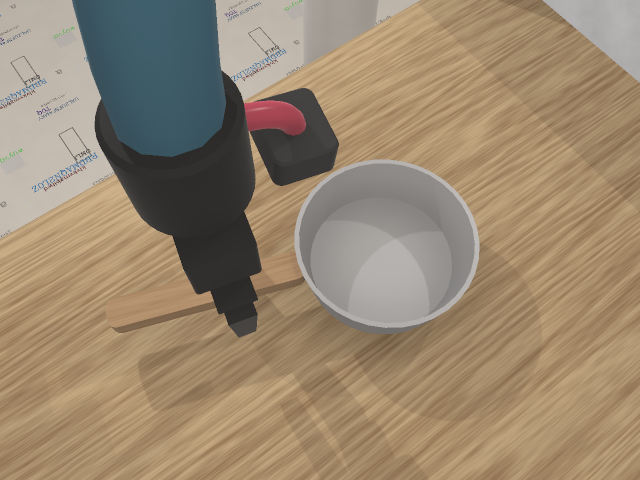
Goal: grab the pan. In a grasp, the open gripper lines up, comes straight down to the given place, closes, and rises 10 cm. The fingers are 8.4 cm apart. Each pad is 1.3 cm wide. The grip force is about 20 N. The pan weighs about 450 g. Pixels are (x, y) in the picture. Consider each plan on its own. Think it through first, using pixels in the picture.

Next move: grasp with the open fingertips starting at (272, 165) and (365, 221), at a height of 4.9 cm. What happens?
Way in: clear.
Between the pads: nothing. They close 0.5 cm short of it.
Answer: The fingers miss it, and close on air.

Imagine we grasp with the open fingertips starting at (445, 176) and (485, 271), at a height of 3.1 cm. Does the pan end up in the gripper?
Way in: clear.
The fingers overlap it by 1.3 cm from their tips.
They meet a corner or a slope.
That's too steep for friction to hold.
Answer: No.
